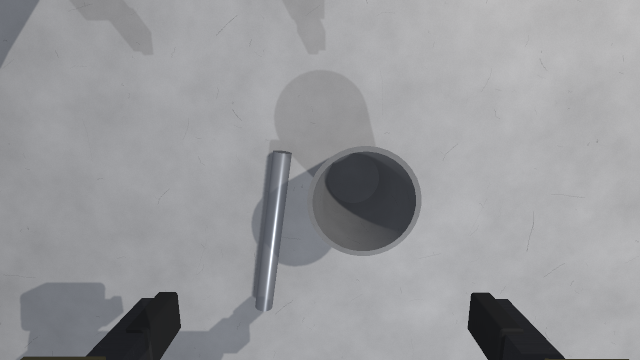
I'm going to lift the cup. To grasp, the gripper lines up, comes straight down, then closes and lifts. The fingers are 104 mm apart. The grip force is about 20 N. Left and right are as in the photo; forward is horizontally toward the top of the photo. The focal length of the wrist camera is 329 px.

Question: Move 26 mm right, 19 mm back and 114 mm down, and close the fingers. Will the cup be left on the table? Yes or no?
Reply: Yes
